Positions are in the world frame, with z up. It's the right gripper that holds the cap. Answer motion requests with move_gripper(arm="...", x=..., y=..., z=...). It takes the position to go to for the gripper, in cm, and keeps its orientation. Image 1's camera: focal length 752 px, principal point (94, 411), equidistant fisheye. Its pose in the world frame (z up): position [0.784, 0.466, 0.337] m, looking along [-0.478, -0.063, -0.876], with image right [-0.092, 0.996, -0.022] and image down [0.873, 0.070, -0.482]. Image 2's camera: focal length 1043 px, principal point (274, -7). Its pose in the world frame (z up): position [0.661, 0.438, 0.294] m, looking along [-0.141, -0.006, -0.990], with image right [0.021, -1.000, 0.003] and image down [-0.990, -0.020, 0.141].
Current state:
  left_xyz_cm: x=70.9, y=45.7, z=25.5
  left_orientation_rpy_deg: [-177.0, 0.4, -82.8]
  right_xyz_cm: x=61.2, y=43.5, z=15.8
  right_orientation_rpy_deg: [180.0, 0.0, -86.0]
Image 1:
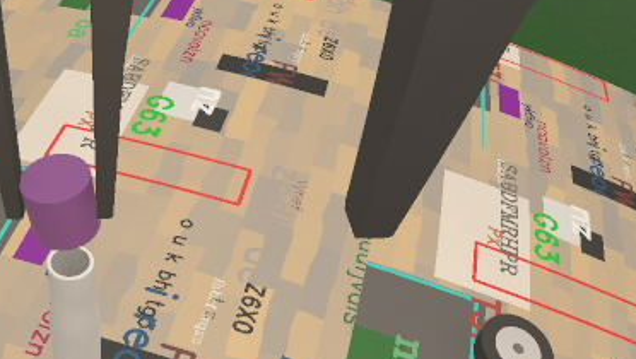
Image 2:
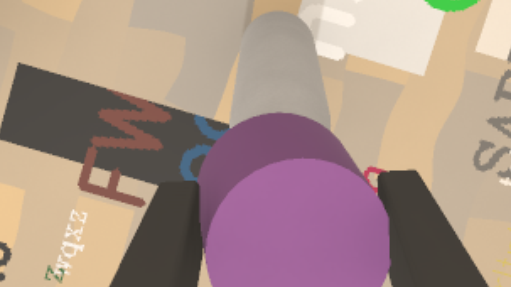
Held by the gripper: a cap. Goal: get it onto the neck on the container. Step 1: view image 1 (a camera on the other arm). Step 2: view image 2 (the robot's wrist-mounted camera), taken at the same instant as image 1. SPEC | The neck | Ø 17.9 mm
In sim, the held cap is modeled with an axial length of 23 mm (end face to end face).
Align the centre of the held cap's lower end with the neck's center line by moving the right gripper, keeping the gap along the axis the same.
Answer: move_gripper(arm="right", x=60.3, y=43.4, z=15.8)

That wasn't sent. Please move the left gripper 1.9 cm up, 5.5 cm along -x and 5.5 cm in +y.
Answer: move_gripper(arm="left", x=65.4, y=51.2, z=27.4)
